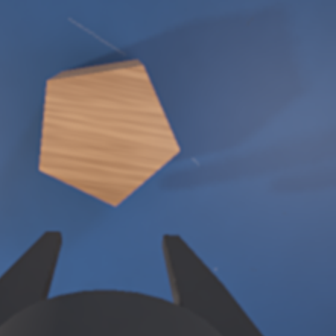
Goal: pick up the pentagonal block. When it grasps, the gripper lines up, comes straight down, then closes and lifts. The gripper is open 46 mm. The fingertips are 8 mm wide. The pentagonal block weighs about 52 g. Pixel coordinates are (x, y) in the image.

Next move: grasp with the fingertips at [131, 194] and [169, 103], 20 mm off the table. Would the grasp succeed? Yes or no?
No
